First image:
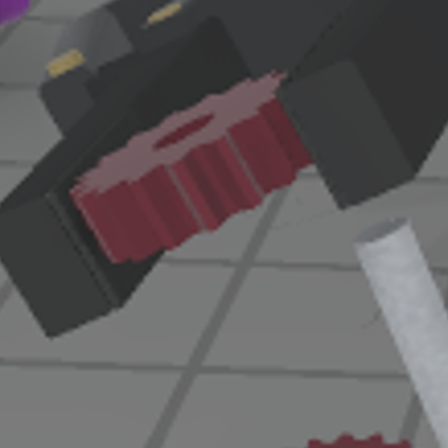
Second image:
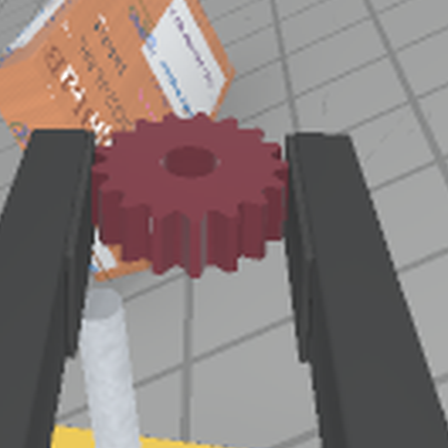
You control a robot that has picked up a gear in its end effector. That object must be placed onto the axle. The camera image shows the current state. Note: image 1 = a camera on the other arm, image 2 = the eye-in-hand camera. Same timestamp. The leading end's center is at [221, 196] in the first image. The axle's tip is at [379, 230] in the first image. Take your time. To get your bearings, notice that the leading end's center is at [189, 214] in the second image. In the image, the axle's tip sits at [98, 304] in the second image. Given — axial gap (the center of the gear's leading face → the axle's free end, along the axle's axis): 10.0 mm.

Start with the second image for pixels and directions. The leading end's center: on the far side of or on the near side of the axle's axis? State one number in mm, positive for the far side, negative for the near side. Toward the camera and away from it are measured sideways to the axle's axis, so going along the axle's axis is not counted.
2.4
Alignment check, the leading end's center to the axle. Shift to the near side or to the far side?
near side
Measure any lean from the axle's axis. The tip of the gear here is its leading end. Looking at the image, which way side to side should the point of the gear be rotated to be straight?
Right
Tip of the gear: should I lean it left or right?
Right.
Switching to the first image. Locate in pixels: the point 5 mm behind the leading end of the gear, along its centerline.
[197, 156]
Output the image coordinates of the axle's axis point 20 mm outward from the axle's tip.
[307, 61]
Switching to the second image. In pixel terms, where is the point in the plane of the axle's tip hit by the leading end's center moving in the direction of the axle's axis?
[195, 276]
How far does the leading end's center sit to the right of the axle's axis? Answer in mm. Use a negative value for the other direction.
13.4
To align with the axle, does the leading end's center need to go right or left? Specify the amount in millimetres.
left, 13.4 mm
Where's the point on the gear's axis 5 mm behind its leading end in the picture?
[189, 181]
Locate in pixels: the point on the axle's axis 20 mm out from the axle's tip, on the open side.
[80, 173]
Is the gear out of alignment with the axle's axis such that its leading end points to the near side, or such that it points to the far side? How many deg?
0°
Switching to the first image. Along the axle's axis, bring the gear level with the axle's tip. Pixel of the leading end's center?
[259, 280]
